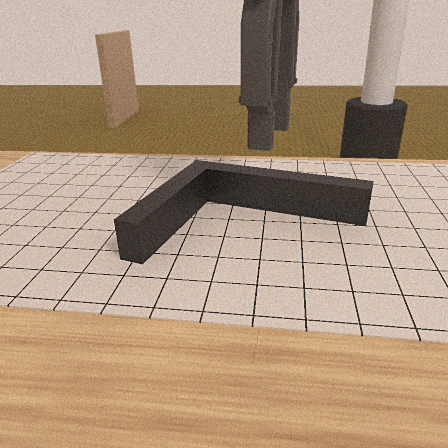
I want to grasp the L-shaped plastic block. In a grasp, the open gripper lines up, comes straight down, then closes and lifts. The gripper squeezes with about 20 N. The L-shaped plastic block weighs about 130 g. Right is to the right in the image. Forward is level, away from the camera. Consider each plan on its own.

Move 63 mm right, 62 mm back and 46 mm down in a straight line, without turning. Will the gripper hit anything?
Yes.

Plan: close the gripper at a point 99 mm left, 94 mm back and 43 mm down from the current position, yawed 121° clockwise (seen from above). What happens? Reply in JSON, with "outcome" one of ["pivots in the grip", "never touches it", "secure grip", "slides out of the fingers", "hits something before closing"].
{"outcome": "slides out of the fingers"}

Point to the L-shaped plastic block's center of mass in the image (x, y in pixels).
(232, 197)

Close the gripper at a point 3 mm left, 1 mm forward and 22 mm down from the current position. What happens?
The fingers miss it, and close on air.

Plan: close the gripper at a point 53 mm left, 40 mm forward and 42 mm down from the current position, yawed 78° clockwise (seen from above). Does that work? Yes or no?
No

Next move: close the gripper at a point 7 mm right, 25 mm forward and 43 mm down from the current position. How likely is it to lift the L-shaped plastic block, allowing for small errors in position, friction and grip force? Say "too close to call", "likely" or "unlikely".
unlikely
